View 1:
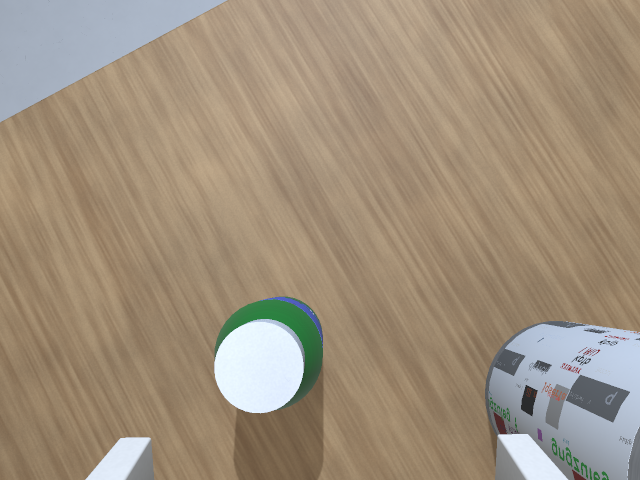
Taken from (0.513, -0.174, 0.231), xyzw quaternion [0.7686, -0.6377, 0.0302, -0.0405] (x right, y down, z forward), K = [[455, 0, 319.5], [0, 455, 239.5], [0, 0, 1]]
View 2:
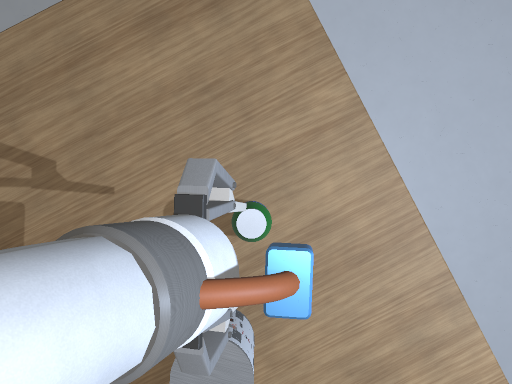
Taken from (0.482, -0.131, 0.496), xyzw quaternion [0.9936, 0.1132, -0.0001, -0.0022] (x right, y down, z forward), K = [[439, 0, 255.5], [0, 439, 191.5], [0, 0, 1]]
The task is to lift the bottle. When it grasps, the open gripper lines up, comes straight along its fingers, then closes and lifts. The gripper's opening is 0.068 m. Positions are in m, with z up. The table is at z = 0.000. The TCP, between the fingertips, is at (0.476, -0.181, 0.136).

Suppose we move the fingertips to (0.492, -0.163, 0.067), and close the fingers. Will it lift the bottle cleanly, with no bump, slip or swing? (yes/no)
yes

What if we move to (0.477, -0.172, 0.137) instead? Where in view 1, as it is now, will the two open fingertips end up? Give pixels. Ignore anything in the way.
(106, 463) and (452, 460)

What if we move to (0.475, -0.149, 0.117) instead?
(52, 423) and (334, 421)

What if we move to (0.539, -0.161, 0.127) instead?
(142, 165) and (433, 161)

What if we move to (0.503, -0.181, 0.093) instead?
(226, 324) and (454, 321)
